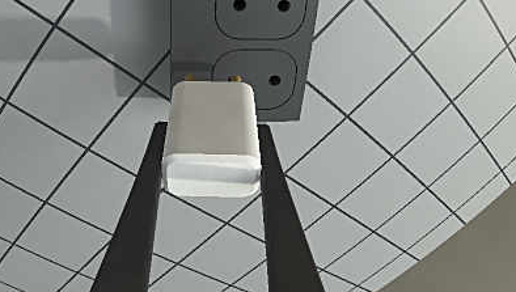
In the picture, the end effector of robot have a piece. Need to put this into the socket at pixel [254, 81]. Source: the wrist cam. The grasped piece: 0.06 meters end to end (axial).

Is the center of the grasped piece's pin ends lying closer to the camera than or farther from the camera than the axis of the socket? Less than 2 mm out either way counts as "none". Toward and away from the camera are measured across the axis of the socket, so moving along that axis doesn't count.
closer
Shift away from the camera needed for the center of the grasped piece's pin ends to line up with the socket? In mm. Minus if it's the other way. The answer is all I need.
12.3
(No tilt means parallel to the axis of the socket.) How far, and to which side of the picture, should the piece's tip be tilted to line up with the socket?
8° to the left
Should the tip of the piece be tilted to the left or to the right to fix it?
The tip should be tilted to the left.
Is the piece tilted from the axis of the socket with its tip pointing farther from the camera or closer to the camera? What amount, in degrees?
1 degree closer
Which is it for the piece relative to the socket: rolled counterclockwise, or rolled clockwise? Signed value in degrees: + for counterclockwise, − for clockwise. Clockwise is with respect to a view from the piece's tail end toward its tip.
2
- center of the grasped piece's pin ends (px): [213, 78]
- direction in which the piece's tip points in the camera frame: [0.02, -0.61, 0.80]
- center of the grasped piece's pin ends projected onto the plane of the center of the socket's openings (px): [211, 70]
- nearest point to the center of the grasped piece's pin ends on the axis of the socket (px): [257, 89]
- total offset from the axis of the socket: 20.8 mm
